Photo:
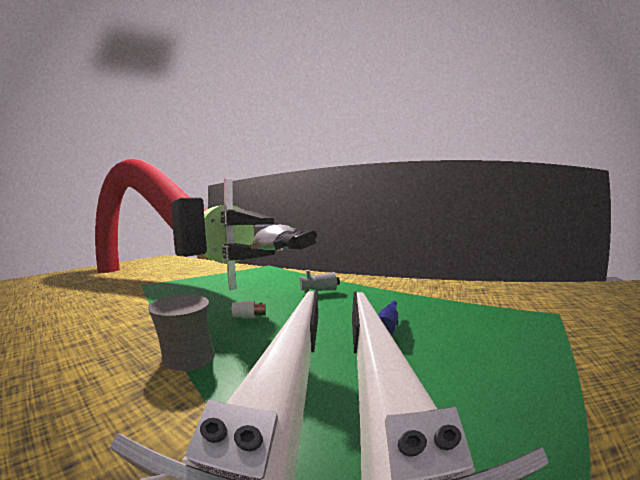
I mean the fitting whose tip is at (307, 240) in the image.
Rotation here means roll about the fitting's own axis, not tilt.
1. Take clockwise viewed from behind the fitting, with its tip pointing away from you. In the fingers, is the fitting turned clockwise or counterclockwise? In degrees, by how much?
16 deg clockwise
